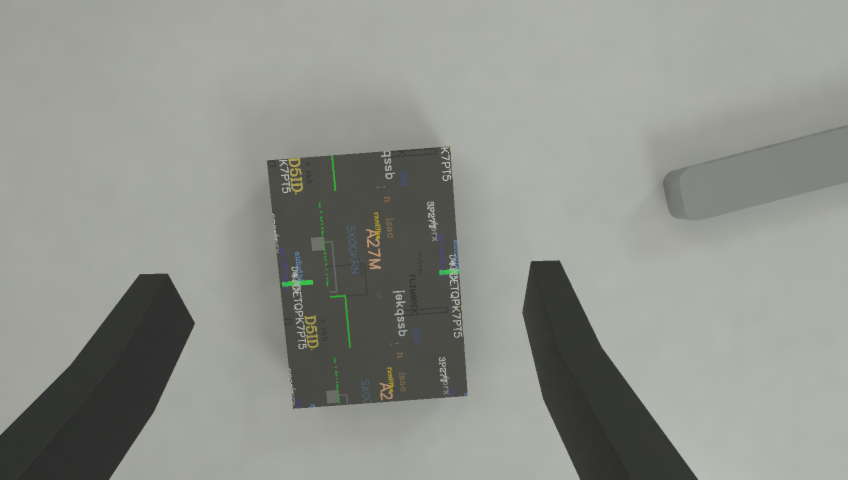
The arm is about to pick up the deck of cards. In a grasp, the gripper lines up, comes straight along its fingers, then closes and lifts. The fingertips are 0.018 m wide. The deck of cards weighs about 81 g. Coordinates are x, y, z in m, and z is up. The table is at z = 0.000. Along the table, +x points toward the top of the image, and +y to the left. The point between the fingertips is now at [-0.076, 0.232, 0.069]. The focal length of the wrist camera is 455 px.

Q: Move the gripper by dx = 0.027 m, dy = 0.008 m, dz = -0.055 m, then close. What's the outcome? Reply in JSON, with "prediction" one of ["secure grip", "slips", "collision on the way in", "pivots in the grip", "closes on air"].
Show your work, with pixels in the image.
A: Open fingertips: [239, 190] and [471, 182]
Their height above the table: 0.013 m
Way in: clear.
The fingers overlap it by 0.012 m from their tips.
Width at the pads: 0.064 m
Once gripped, the pads press on it about 5° from head-on.
Weight: about 81 g
Center of mass: [372, 276]
The pads can hold that.
Answer: {"prediction": "secure grip"}

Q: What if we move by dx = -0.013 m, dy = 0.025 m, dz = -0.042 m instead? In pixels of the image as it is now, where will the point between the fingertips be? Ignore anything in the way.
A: [299, 305]

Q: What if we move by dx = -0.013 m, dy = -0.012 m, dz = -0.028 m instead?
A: [407, 318]

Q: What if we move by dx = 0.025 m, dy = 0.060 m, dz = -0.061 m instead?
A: [215, 193]
